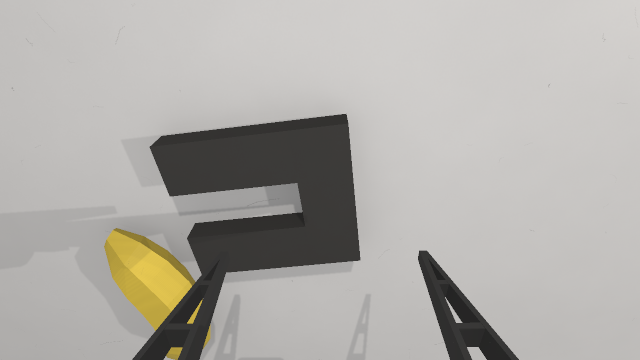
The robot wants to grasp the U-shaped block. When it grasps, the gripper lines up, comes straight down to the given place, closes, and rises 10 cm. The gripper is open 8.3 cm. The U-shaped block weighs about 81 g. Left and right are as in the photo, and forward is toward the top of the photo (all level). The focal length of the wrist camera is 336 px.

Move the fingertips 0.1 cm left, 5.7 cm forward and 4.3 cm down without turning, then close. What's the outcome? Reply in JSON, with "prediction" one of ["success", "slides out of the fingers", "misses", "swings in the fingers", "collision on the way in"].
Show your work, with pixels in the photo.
Open fingertips: [232, 100] and [410, 98]
Their height above the table: 0.8 cm
Way in: clear.
Between the pads: nothing. They close 0.7 cm to the side of it.
Answer: {"prediction": "misses"}
